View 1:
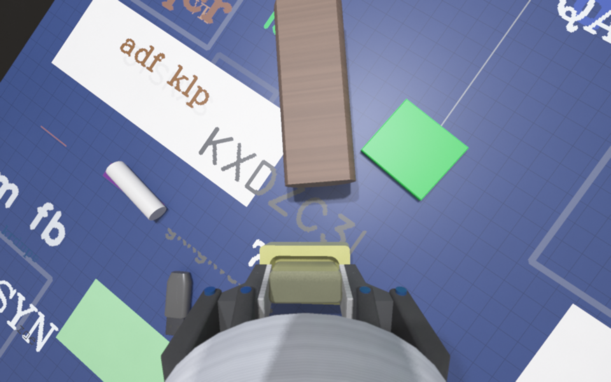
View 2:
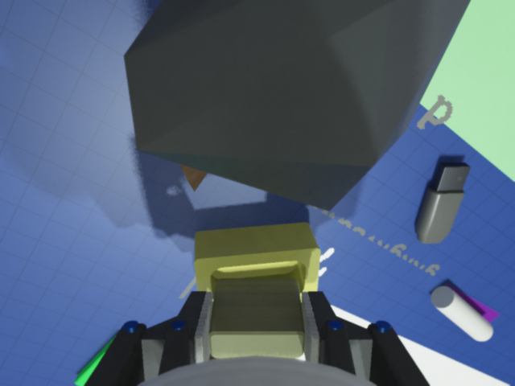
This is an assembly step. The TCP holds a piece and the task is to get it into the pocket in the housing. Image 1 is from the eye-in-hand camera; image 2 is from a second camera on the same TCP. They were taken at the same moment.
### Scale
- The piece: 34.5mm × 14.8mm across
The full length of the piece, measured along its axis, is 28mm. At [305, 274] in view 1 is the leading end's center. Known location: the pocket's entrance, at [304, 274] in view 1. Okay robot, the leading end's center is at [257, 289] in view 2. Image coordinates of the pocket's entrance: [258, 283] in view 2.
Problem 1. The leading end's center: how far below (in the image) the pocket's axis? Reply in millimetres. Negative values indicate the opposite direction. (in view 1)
-0.7

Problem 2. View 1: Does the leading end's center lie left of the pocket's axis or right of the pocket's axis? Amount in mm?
1.2 mm right

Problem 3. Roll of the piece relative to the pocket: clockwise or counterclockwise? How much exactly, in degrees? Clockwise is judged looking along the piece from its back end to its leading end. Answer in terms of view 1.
1 degree clockwise

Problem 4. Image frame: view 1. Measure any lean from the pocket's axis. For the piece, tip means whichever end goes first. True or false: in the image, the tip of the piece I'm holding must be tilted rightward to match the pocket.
True

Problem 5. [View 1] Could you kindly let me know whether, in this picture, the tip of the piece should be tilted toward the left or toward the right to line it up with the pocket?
The tip should be tilted toward the right.
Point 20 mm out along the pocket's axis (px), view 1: [299, 283]
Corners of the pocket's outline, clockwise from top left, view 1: [269, 255], [339, 256], [340, 294], [269, 292]
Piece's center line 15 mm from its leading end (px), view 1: [305, 280]
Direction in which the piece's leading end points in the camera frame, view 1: [0.00, 0.07, 1.00]
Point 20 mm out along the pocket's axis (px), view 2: [265, 319]
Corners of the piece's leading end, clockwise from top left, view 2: [217, 278], [296, 278], [294, 300], [219, 300]
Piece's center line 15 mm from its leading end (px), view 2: [257, 318]
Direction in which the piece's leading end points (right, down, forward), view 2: [0.00, -0.52, 0.85]
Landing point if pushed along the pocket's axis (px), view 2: [256, 284]
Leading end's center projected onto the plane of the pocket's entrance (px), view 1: [306, 273]
